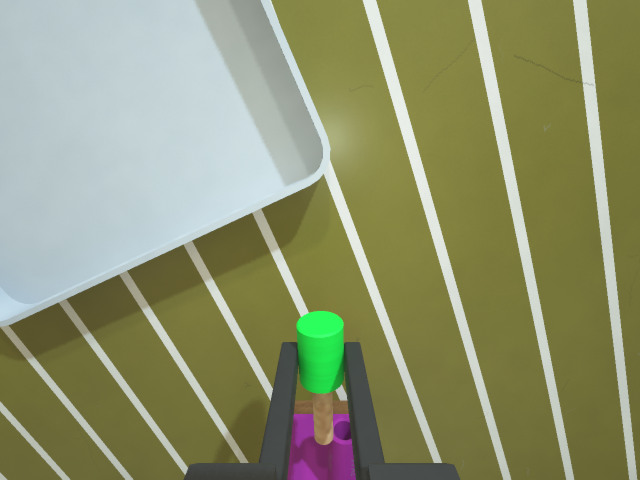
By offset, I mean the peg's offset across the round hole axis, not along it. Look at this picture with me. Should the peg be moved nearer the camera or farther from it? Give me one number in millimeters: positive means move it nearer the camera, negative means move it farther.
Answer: -3.4 mm
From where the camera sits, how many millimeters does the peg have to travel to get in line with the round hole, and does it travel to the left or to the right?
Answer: 7.0 mm, to the right
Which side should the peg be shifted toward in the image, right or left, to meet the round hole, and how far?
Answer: Right, 7.0 mm
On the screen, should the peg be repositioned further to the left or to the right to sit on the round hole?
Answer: It should be repositioned further to the right.
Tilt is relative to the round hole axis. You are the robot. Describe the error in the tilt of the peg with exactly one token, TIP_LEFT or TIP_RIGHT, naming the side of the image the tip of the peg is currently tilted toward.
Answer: TIP_RIGHT
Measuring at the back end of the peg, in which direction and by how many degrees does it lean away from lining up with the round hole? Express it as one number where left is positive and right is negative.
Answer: +2°
